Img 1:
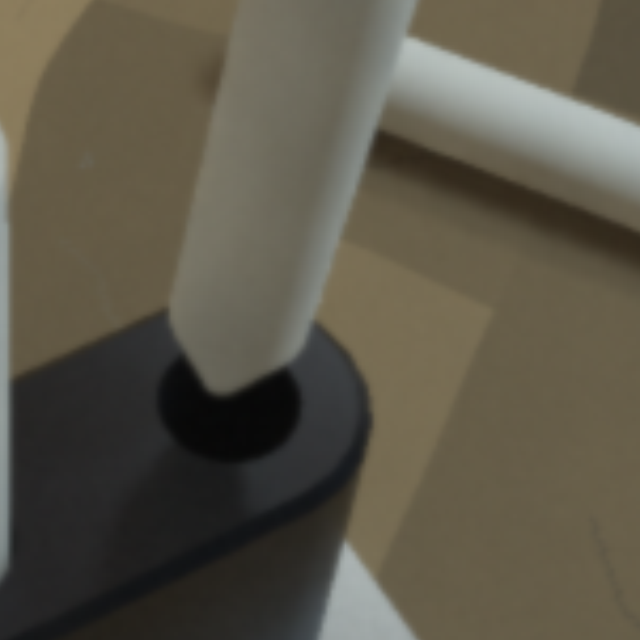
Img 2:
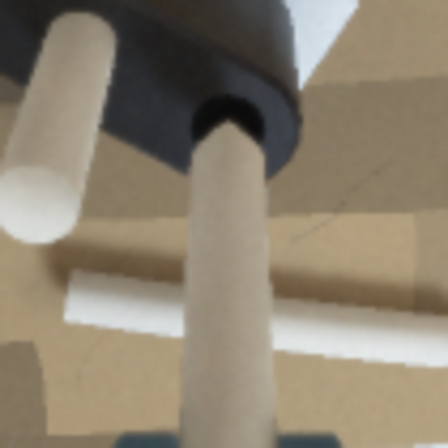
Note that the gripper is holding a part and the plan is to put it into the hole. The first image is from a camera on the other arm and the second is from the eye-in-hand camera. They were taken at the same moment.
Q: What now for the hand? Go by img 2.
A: Tilt the part's rear end 4.2° to the near side, pivoting on its leading end. Shift the part 1.0 mm to the far side. Then guide it straight in.
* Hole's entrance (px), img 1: (229, 401)
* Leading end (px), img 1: (220, 380)
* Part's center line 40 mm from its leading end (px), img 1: (307, 71)
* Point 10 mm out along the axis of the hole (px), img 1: (239, 333)
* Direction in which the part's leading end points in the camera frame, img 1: [-0.12, 0.59, 0.80]
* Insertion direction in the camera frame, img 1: [-0.05, 0.61, 0.79]
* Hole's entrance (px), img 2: (228, 128)
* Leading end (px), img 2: (227, 130)
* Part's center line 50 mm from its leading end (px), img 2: (227, 336)
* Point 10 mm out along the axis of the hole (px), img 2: (227, 158)
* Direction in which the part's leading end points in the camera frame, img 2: [0.00, -0.38, 0.93]
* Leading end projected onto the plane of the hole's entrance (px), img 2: (227, 123)
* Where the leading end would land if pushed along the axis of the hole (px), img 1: (218, 396)
